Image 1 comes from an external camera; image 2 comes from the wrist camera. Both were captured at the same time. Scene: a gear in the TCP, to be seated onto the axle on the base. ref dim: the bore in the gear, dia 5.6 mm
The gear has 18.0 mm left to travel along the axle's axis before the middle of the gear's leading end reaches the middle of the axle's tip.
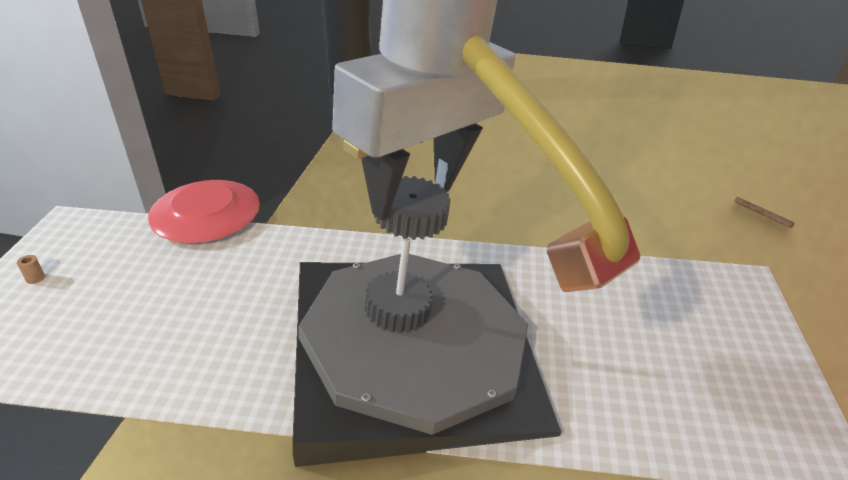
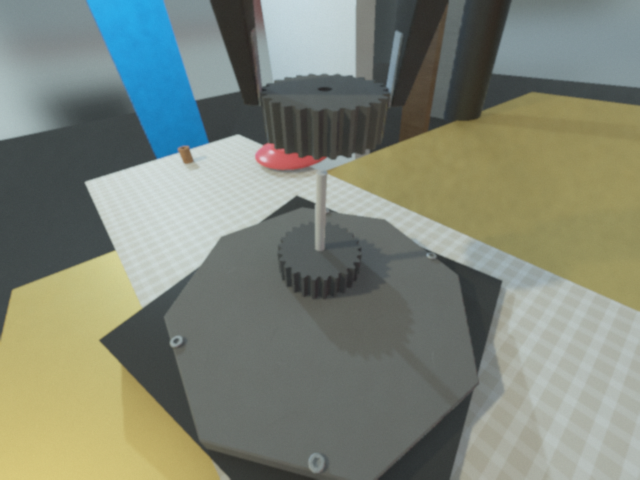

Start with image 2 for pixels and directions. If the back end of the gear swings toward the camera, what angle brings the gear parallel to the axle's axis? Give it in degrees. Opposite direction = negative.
0

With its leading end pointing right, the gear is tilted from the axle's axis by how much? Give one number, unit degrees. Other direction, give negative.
1
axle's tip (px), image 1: [406, 239]
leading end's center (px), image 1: [410, 217]
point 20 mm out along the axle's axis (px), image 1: [410, 214]
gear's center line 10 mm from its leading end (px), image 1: [412, 204]
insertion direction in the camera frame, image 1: [-0.12, 0.79, 0.59]
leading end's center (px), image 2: [324, 132]
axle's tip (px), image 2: [321, 172]
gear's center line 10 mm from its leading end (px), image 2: [324, 106]
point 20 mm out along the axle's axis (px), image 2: [322, 127]
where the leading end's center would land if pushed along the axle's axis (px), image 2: [323, 172]
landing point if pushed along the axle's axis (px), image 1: [407, 239]
